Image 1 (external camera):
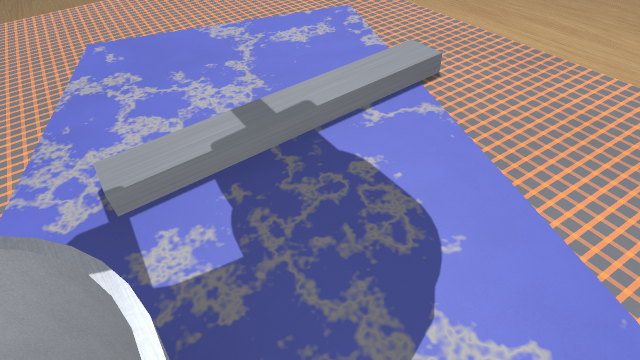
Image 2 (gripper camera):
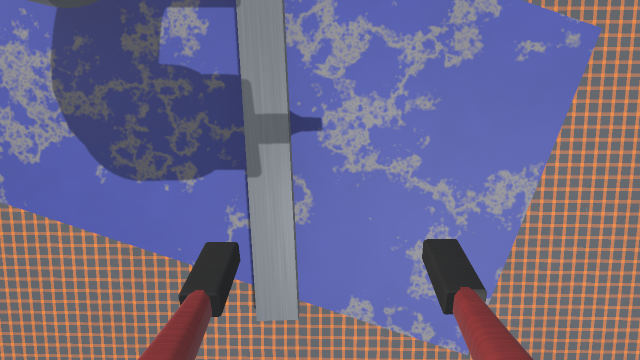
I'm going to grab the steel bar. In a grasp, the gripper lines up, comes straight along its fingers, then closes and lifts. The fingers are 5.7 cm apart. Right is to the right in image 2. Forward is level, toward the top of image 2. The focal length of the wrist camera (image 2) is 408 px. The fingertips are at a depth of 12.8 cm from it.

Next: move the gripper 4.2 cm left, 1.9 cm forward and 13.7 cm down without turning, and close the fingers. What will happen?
It's held firmly, and lifts cleanly.

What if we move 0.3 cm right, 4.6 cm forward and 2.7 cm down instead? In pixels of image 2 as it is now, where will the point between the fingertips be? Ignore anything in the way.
(339, 105)

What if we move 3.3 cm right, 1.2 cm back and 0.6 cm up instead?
(440, 295)

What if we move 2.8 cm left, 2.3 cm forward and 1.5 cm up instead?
(226, 184)

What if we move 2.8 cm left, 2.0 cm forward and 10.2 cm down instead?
(279, 159)

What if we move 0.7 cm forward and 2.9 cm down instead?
(330, 209)

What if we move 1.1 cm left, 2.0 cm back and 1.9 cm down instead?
(299, 287)

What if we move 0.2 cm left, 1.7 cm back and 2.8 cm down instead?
(324, 270)
